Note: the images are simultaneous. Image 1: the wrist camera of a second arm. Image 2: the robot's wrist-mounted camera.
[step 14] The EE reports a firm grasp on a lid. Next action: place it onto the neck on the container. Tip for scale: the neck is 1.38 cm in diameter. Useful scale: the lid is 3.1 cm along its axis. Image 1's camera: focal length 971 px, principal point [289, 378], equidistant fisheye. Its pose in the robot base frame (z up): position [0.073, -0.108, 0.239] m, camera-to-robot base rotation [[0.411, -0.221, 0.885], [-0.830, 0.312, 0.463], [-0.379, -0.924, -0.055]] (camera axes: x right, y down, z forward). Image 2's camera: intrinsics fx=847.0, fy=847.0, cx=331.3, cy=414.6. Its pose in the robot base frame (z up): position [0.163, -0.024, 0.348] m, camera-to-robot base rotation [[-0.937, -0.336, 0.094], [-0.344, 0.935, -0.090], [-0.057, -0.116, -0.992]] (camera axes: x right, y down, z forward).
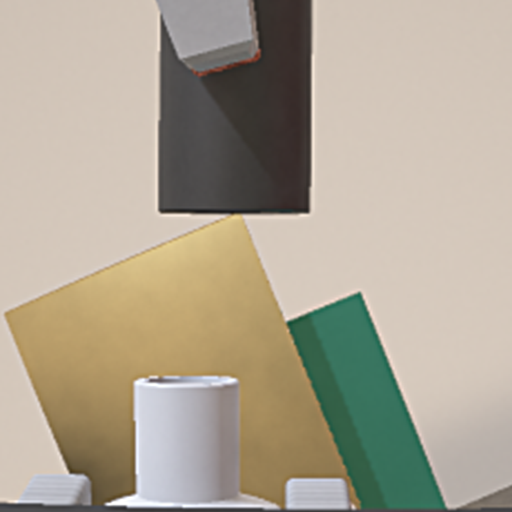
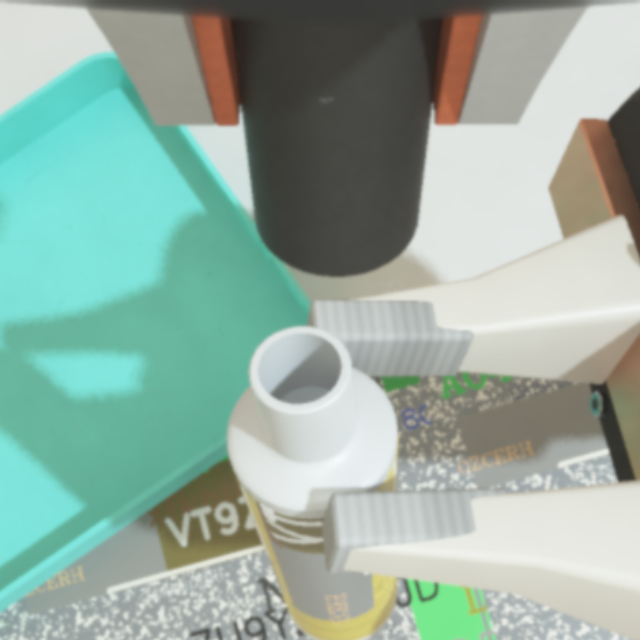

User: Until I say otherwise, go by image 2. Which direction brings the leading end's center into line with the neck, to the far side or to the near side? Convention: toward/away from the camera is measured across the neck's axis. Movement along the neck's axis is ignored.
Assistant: Near side

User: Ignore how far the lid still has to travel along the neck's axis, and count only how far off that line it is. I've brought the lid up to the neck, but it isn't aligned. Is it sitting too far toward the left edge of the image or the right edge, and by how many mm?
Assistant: The right edge, 7.1 mm

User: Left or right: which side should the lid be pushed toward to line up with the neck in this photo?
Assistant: left
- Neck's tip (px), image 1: [186, 380]
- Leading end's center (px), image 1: [234, 213]
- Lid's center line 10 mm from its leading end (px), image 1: [234, 132]
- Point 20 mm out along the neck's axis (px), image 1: [186, 227]
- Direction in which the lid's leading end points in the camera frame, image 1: [-0.01, 0.99, 0.15]
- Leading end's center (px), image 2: [336, 214]
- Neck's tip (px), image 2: [299, 367]
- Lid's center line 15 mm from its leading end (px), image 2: [336, 108]
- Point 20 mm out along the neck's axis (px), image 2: [282, 273]
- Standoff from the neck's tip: 21.3 mm
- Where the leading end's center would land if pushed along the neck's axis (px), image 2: [346, 321]
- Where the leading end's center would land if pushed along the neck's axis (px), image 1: [234, 385]
